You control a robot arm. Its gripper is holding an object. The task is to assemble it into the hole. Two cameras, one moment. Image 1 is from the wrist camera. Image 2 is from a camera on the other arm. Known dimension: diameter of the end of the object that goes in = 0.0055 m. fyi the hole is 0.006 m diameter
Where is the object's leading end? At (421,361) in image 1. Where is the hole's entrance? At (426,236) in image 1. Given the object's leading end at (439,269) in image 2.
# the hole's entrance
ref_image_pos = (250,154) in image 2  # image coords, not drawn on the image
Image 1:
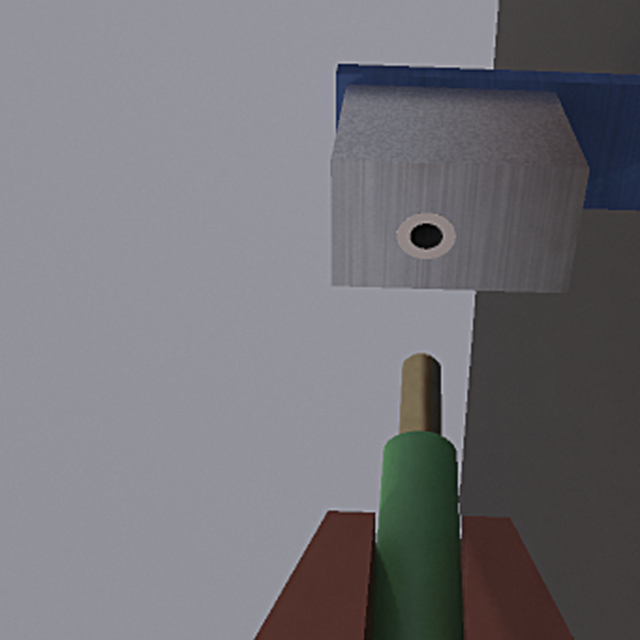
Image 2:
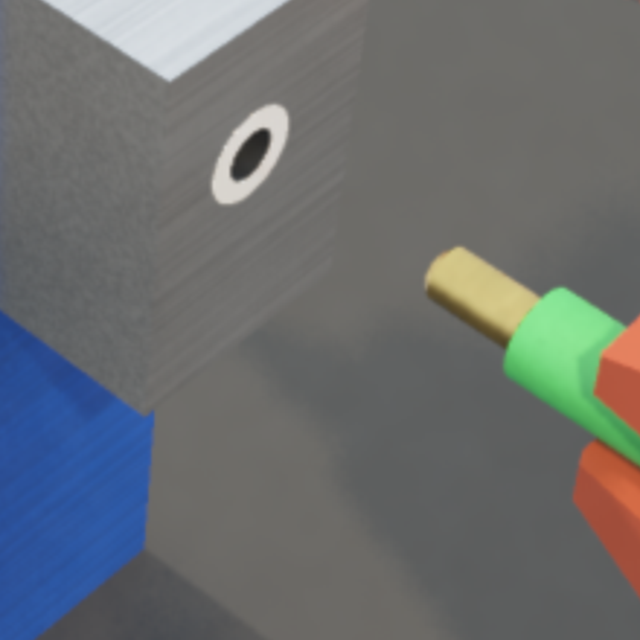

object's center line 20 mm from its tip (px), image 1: (418,553)
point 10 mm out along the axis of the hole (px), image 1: (427,285)
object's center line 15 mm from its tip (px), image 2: (574,357)
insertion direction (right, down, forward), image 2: [-0.72, -0.50, 0.48]
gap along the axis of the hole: 22.3 mm
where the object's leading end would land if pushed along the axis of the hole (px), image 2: (251,146)
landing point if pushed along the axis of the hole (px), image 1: (419,236)

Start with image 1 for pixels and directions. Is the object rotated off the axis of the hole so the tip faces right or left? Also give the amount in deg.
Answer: right, 2 degrees

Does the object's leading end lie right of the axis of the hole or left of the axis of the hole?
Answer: left
